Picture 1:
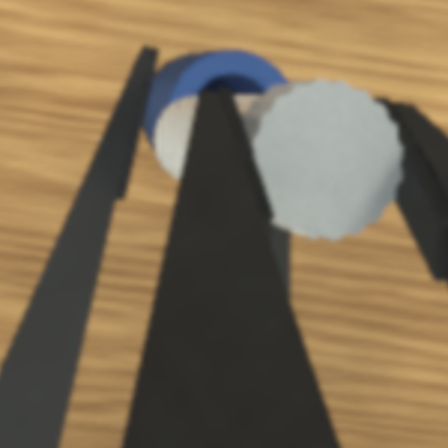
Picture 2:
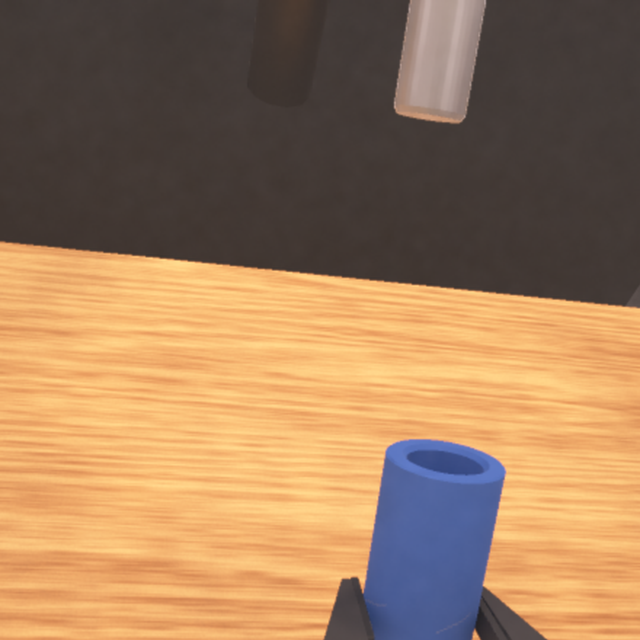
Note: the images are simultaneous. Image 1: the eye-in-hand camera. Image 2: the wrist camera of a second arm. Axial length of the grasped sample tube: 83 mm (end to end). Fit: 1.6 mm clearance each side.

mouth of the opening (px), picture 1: [233, 117]
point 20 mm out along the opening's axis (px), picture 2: [463, 360]
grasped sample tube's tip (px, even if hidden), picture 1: [195, 139]
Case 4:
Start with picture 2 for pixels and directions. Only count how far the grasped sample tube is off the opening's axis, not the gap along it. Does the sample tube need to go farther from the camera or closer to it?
Farther from the camera, by 8 mm.
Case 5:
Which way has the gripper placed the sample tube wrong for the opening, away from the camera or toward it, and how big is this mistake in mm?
Toward the camera, 8 mm.
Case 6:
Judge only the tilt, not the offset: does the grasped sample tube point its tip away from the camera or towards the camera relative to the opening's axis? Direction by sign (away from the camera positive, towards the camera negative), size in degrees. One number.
-1
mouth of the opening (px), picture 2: [445, 458]
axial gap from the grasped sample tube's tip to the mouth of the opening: 62 mm
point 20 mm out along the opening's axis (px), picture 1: [252, 120]
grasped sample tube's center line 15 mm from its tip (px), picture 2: [444, 22]
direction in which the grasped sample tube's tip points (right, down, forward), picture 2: [-0.15, 0.95, 0.27]
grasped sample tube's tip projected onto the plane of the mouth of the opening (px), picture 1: [147, 126]
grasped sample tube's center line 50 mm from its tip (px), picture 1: [262, 149]
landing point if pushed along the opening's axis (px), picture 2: [375, 460]
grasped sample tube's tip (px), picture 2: [428, 117]
